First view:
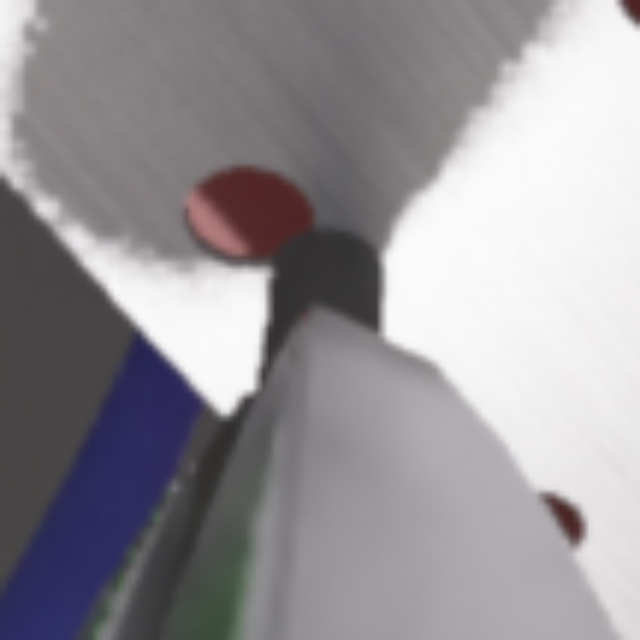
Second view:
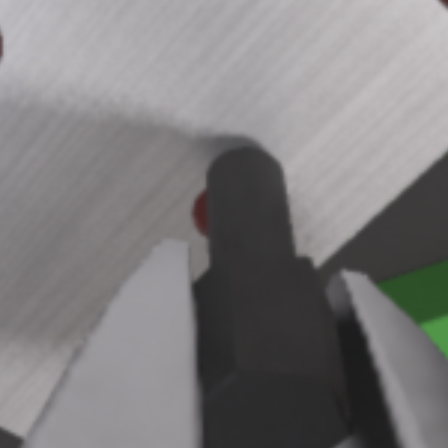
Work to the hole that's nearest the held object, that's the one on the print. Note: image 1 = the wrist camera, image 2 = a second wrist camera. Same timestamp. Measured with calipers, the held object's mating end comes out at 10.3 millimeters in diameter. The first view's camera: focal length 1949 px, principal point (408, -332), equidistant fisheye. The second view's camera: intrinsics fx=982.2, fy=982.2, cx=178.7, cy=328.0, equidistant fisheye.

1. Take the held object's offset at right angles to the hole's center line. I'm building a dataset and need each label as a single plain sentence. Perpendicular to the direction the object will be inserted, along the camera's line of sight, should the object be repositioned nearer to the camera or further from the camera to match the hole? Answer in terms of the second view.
It should be repositioned further from the camera.
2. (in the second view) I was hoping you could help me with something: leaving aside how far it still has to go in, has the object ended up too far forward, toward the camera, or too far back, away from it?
forward
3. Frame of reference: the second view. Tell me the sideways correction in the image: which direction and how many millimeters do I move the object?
Left, 1.9 mm
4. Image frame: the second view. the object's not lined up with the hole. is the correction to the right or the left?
to the left
